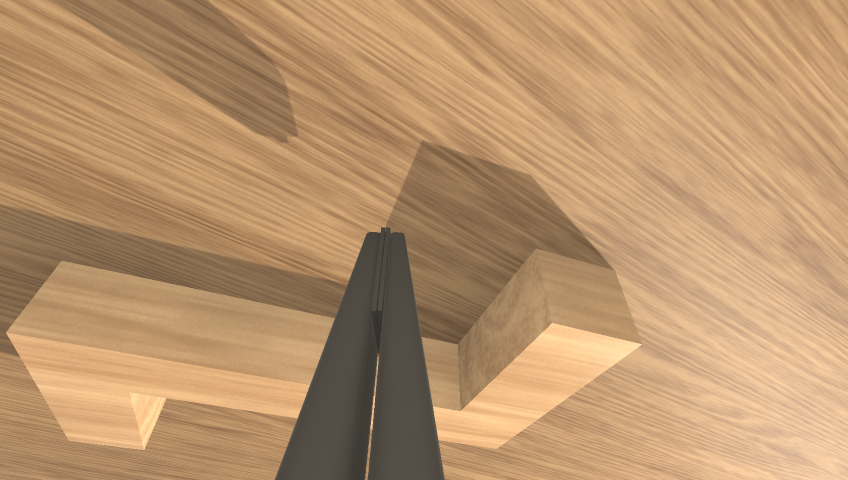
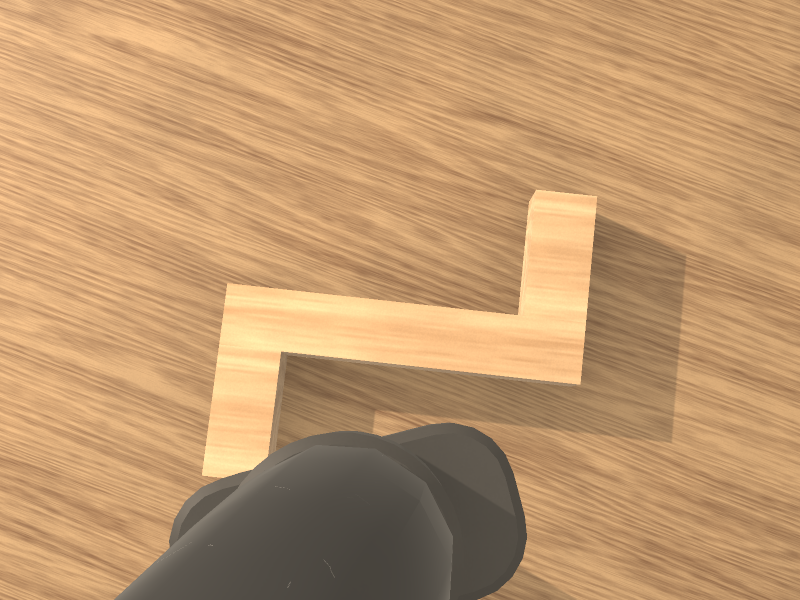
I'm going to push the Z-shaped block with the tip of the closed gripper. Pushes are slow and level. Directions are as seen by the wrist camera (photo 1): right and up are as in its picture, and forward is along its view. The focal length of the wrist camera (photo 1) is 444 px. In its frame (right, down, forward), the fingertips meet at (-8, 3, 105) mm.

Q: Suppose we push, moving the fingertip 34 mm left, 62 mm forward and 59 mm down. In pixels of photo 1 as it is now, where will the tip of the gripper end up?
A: (310, 405)

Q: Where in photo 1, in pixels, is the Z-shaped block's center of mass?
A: (306, 366)

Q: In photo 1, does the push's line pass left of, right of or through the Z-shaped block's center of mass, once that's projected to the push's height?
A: Right of it

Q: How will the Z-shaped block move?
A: It slides, and turns clockwise by about 10° (seen from above).
